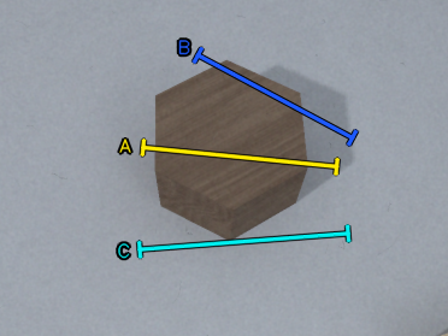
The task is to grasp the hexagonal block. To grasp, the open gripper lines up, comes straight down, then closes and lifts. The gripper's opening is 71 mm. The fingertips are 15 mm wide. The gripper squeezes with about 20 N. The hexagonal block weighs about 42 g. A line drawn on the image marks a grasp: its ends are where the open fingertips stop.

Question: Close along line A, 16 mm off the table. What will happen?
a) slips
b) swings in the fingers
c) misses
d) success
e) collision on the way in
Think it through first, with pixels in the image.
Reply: Open fingertips: (143, 147) and (336, 166)
Way in: clear.
The fingers overlap it by 14 mm from their tips.
Width at the pads: 53 mm
Once gripped, the pads press on it about 5° from head-on.
Weight: about 42 g
Center of mass: (228, 151), 3 mm horizontally from the middle of where it's gripped
The pads can hold that.
Answer: d
